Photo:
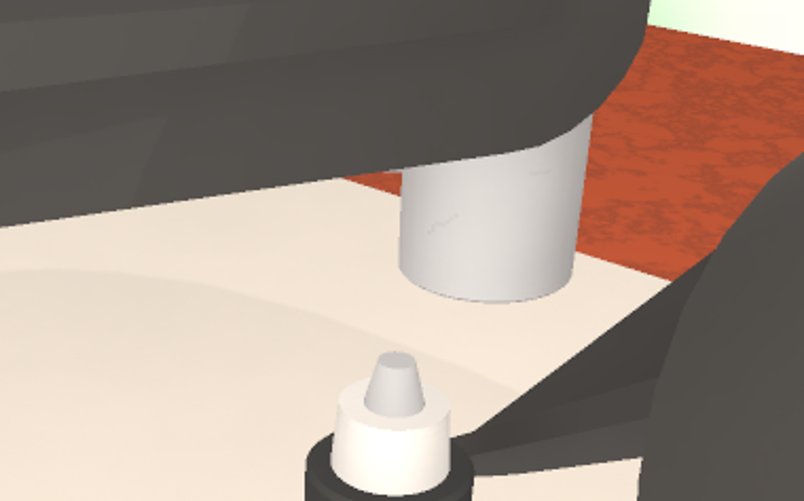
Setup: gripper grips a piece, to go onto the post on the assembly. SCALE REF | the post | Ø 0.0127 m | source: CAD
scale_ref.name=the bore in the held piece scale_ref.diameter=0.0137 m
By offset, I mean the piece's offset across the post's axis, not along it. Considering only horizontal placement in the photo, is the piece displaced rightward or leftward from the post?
It's displaced rightward.

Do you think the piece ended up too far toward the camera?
No

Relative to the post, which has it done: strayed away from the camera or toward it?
away
